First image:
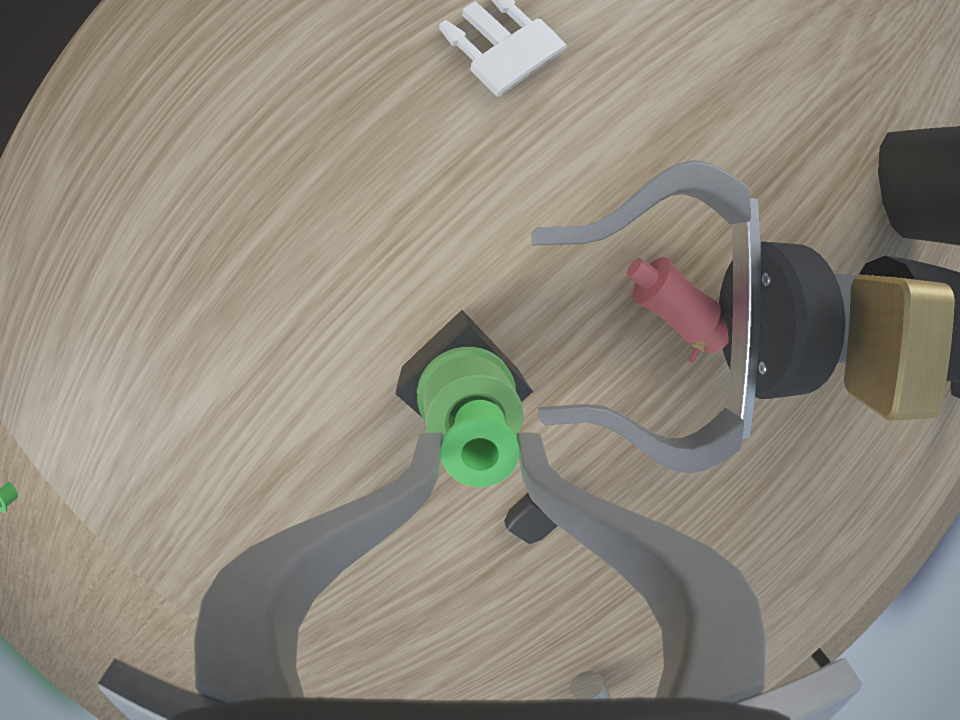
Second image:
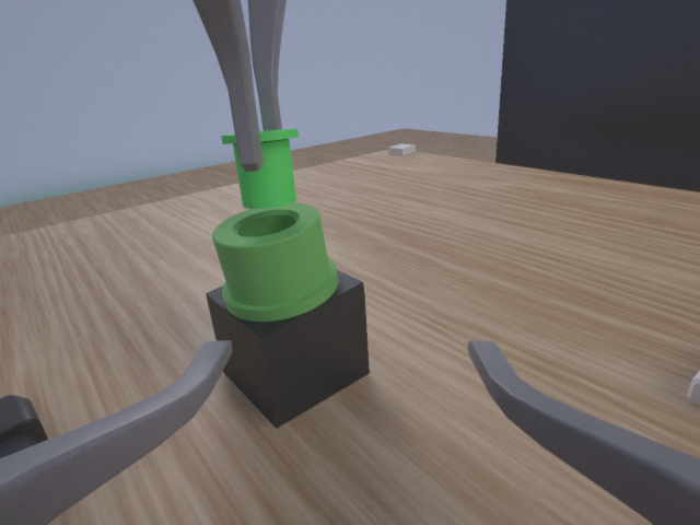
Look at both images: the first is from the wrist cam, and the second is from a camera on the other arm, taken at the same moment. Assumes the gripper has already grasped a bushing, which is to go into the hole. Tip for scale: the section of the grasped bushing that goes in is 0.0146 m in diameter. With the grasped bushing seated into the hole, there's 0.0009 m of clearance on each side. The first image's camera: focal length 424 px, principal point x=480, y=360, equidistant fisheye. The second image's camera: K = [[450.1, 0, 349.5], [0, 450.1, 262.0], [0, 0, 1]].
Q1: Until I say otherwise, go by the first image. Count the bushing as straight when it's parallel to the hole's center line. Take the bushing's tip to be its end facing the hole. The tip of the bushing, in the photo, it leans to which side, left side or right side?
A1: right

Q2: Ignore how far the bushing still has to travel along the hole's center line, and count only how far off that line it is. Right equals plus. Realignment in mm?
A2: -1.0 mm

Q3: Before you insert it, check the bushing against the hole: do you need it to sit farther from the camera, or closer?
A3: Farther

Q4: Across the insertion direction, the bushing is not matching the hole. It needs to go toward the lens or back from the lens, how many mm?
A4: Back from the lens, 2.2 mm.

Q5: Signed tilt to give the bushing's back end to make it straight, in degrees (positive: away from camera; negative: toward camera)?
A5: +5°

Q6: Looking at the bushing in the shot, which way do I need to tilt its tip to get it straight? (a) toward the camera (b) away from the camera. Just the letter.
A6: a
